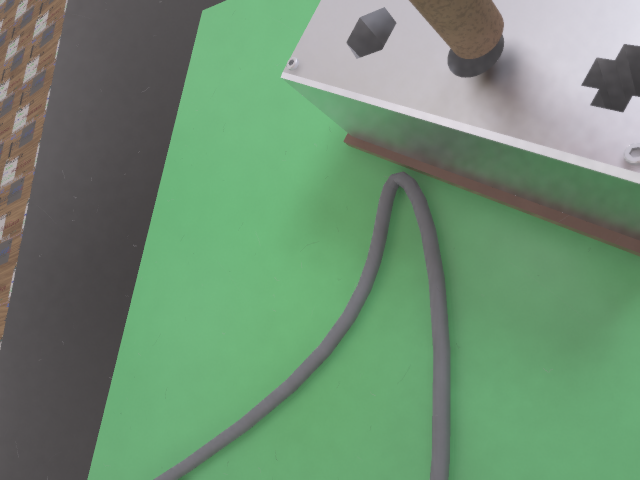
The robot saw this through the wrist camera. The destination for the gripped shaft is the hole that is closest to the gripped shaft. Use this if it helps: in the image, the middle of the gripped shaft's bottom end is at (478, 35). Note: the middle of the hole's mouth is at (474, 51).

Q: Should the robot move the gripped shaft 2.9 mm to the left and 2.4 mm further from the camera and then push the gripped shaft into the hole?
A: No. Swing the gripped shaft's tail end 3 deg to the right and 6 deg further from the camera, pivoting on its lower end. Then make that move, and guide it straight in.
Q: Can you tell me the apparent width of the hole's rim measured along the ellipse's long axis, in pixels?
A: 63
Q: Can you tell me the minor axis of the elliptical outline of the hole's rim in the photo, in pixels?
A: 44
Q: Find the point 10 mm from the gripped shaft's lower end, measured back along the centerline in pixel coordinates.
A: (464, 17)
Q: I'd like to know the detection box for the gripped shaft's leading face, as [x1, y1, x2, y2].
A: [458, 14, 499, 56]
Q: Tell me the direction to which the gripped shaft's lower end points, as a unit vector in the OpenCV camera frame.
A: [0.59, 0.17, 0.79]
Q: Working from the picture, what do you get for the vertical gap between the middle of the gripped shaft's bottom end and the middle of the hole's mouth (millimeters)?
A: 7.2
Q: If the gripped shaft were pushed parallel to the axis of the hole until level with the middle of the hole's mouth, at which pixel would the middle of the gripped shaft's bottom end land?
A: (487, 50)
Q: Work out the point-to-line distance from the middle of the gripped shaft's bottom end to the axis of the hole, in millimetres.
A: 3.7
